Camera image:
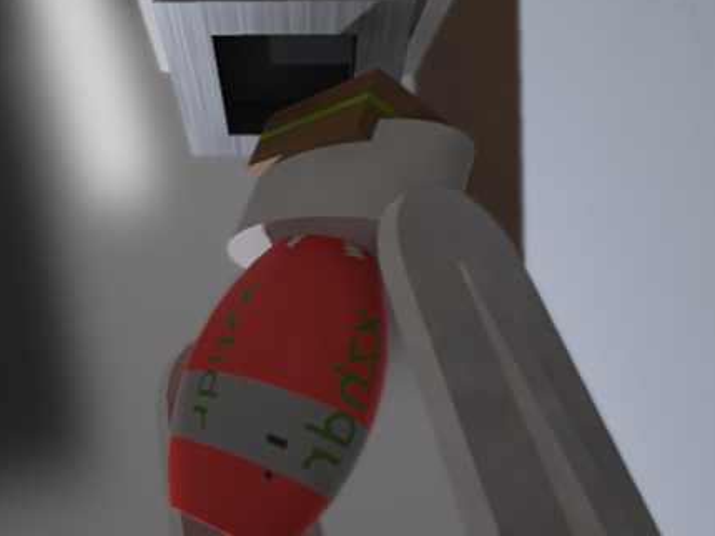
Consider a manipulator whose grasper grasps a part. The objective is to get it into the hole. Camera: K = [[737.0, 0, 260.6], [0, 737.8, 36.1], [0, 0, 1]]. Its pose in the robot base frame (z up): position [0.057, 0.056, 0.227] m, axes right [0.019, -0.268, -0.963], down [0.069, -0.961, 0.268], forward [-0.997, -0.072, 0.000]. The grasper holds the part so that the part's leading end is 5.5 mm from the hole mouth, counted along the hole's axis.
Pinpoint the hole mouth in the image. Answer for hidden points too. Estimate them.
(286, 89)

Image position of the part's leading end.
(368, 125)

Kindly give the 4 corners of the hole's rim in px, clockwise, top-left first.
(210, 34), (358, 33), (348, 135), (228, 135)

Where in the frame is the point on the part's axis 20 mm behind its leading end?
(318, 262)

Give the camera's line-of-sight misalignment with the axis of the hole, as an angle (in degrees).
57°

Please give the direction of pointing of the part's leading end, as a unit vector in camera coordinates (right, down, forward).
[0.38, -0.75, 0.54]

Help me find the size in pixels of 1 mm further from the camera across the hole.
3.9

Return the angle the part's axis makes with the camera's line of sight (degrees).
61°

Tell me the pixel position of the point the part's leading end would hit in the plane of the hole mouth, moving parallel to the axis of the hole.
(366, 91)

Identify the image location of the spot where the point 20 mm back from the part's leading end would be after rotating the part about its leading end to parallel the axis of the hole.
(378, 273)

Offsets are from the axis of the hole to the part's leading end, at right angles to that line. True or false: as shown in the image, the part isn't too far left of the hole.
True

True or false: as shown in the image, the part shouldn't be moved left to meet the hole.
False

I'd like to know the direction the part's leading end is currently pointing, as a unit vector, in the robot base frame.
[-0.58, 0.59, -0.57]

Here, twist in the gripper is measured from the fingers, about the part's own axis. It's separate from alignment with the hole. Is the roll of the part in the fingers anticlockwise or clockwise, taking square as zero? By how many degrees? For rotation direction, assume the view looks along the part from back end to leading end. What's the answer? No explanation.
clockwise, 4°

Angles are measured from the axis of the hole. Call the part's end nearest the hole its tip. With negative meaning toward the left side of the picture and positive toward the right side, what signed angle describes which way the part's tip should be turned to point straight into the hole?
-21°

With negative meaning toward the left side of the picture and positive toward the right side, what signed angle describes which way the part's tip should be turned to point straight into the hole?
-21°

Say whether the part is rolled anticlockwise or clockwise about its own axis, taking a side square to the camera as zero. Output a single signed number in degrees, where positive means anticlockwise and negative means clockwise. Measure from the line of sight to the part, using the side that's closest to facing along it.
-31

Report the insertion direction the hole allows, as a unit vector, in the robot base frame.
[-0.65, 0.72, -0.24]

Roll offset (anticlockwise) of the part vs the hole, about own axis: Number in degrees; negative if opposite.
-37

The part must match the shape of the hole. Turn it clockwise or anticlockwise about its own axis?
anticlockwise

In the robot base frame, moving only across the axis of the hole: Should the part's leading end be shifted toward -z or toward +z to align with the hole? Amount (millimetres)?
+z, 10.6 mm
